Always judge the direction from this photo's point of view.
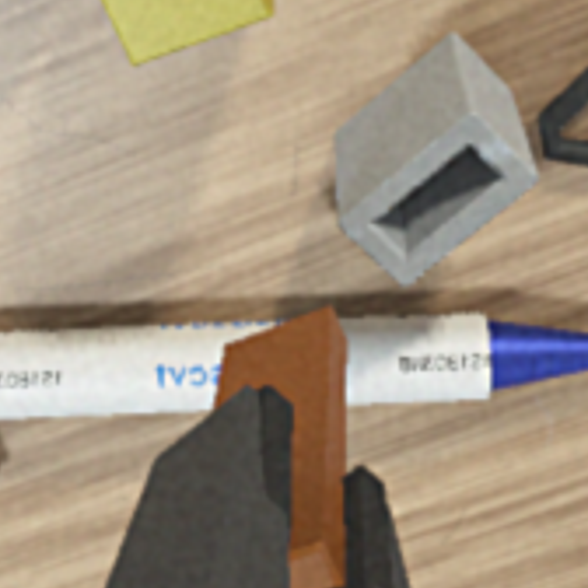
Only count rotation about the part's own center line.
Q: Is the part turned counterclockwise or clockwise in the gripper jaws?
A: clockwise
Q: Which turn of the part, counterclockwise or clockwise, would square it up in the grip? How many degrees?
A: counterclockwise, 21.0 degrees
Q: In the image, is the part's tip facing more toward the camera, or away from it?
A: away
